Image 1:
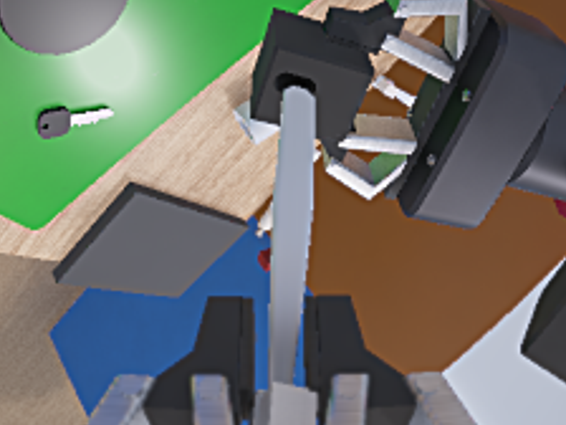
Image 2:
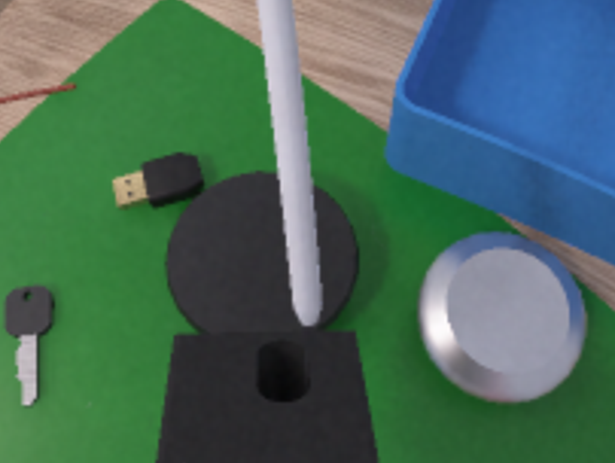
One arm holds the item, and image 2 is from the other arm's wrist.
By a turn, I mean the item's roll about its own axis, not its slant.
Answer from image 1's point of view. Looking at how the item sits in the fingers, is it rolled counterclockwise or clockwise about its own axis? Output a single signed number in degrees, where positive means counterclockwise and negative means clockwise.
-18
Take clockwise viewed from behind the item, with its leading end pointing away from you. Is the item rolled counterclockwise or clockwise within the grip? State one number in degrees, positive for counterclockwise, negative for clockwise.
-18
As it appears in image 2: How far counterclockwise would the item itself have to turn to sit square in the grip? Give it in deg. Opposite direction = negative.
18
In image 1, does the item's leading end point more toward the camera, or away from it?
Away
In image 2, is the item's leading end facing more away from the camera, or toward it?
Away
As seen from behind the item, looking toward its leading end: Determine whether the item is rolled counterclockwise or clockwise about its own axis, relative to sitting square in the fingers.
Clockwise
